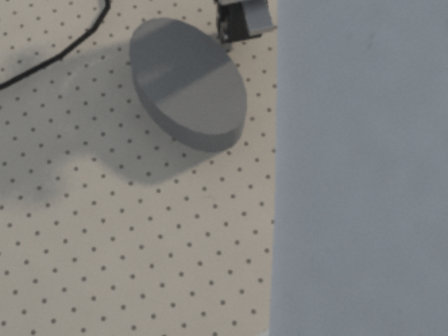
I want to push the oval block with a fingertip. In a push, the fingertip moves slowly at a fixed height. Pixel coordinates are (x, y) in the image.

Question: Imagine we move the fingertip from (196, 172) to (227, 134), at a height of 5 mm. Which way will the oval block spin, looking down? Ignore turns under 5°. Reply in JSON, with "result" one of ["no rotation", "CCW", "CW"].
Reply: {"result": "CCW"}
